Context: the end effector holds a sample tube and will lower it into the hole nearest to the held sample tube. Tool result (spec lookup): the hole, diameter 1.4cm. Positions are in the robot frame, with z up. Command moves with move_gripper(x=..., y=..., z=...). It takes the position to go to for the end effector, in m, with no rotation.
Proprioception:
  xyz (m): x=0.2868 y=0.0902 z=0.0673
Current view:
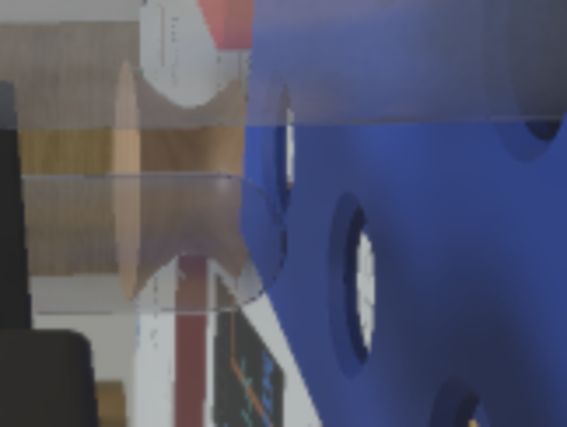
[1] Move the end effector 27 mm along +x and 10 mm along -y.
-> move_gripper(x=0.3138, y=0.0802, z=0.0673)
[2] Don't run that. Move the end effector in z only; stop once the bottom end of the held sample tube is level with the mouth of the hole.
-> move_gripper(x=0.2868, y=0.0902, z=0.0605)
